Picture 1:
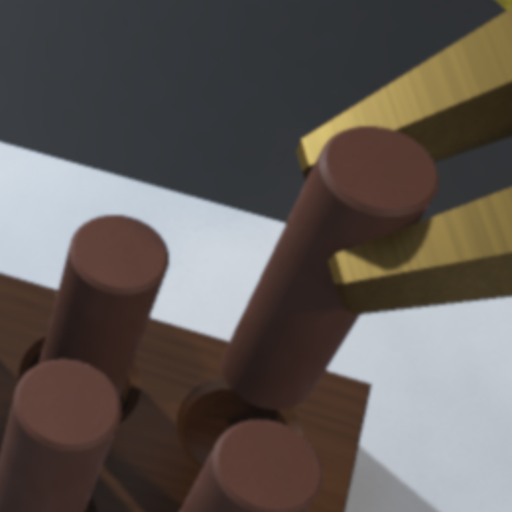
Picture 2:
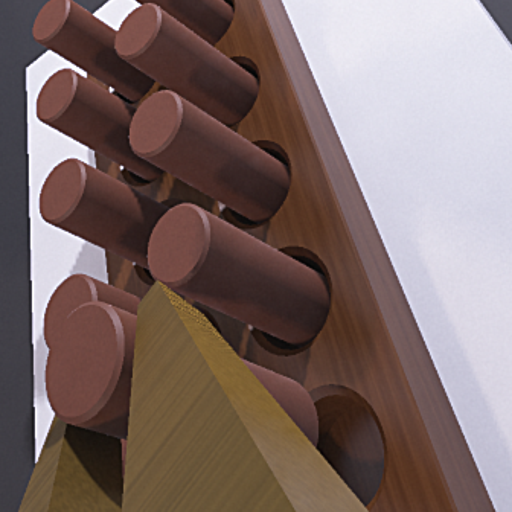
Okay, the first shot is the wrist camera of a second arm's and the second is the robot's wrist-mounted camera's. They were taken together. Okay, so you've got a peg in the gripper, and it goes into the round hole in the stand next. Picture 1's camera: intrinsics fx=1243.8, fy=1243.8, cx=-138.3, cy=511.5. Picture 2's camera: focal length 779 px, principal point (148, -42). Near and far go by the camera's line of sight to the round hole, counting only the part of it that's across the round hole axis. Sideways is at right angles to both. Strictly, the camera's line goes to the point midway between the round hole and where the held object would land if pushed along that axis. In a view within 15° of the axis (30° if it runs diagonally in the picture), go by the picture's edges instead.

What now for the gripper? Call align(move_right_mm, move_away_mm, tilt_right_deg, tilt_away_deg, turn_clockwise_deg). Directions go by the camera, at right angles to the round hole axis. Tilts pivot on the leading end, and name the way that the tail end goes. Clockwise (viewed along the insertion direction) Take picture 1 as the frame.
align(0.7, -1.1, 0, 0, 0)
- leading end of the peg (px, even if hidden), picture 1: (267, 371)
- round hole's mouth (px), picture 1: (239, 429)
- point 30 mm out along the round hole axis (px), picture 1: (282, 351)
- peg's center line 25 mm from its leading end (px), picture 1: (308, 297)
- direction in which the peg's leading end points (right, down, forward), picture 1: [-0.02, 0.46, 0.89]
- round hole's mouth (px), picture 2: (332, 451)
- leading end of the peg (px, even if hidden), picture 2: (281, 428)
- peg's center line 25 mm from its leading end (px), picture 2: (207, 403)
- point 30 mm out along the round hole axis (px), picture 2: (252, 424)
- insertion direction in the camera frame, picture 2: [0.67, 0.52, 0.53]
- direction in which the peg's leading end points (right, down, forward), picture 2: [0.67, 0.52, 0.53]
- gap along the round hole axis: 21 mm
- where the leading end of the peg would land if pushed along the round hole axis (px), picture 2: (335, 447)
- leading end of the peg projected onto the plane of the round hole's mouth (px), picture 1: (238, 424)
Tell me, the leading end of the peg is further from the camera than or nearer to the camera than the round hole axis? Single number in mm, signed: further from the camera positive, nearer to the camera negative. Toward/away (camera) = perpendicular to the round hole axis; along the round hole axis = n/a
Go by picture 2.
-1
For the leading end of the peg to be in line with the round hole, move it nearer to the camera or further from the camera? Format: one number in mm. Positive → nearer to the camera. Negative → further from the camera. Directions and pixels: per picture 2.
-1
